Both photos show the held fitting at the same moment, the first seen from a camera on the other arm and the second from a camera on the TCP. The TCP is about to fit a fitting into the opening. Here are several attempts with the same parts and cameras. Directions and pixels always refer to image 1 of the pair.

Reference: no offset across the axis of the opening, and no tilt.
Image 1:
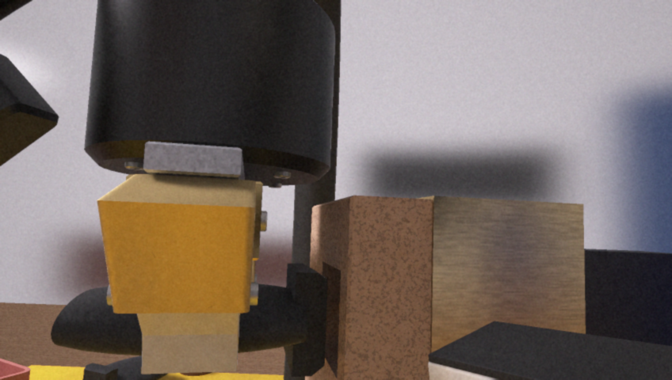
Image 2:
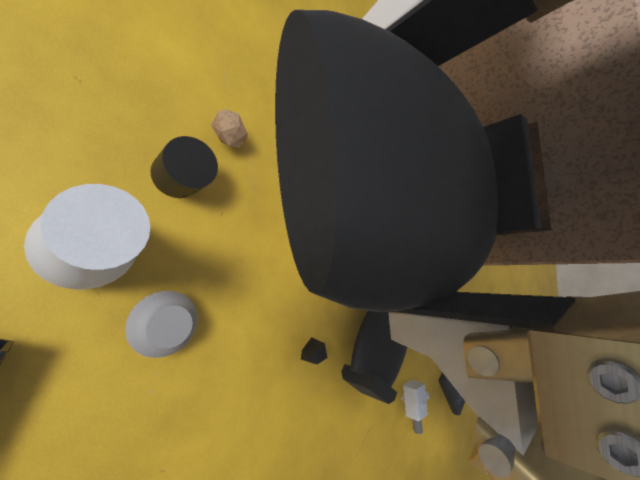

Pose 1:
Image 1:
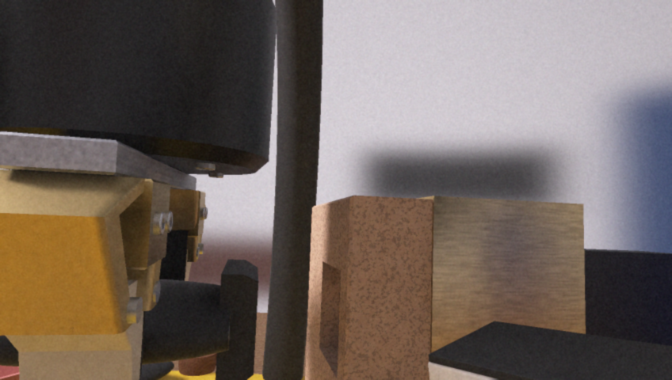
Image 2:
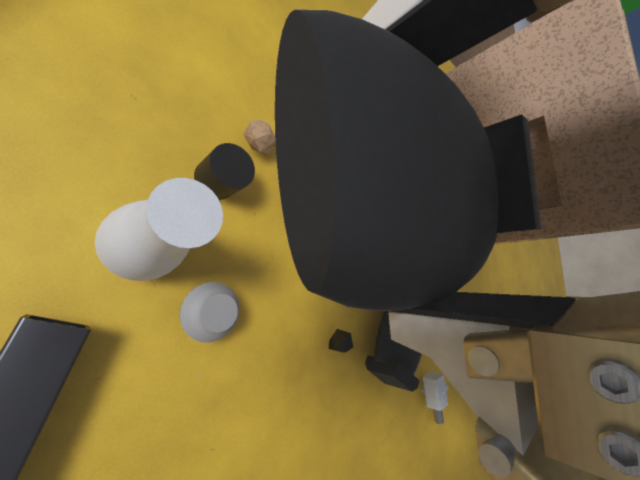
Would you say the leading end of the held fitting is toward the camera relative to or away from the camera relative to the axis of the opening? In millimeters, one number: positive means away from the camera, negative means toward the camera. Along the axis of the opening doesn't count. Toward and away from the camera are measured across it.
-7.1
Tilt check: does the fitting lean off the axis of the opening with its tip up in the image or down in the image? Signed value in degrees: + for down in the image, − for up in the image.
0
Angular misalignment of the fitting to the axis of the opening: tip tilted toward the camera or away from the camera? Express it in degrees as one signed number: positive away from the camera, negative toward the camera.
0
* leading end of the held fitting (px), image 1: [255, 315]
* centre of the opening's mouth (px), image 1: [329, 313]
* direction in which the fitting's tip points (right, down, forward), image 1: [0.98, 0.05, 0.19]
